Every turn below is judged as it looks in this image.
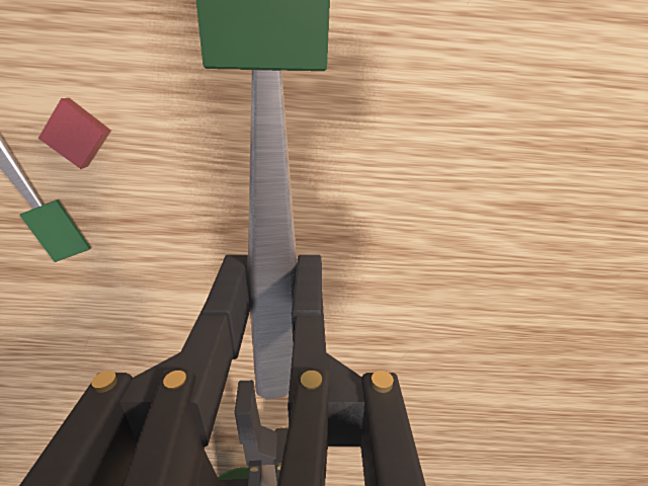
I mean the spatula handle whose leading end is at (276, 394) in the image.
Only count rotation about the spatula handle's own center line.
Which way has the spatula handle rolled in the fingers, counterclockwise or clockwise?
counterclockwise
